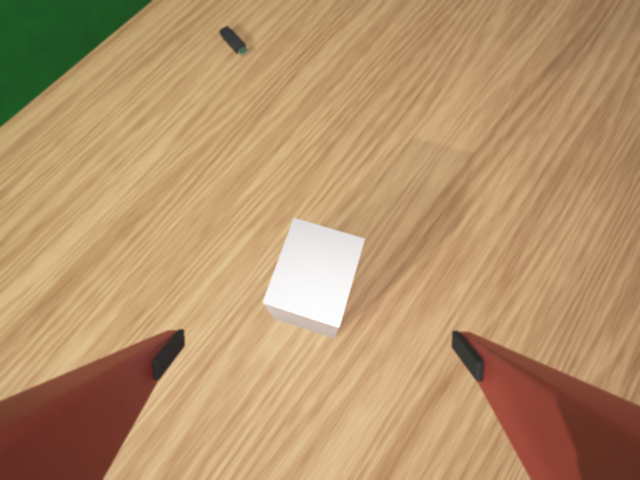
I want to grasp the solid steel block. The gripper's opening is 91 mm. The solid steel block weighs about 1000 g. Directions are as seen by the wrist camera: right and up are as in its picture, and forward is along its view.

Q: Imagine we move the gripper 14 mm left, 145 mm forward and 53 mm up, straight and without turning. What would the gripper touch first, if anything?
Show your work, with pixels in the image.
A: Path of the gripper's tip: (318, 337) to (299, 212)
Height above the table: 133 mm to 14 mm
Nothing is in the way.
Answer: Nothing
